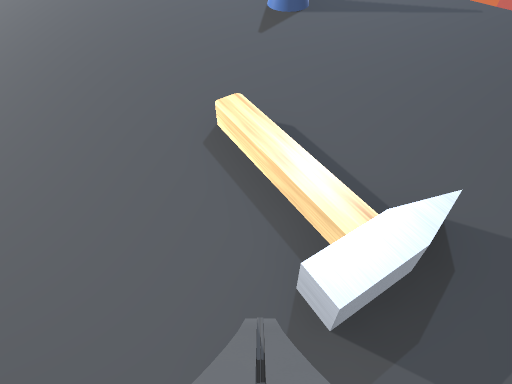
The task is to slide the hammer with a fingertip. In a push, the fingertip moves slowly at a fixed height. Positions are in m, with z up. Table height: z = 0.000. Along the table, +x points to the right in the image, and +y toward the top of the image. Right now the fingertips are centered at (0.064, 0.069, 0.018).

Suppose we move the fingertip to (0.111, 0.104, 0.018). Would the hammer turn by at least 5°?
No.

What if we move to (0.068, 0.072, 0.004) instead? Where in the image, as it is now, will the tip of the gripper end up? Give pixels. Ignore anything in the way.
(269, 331)
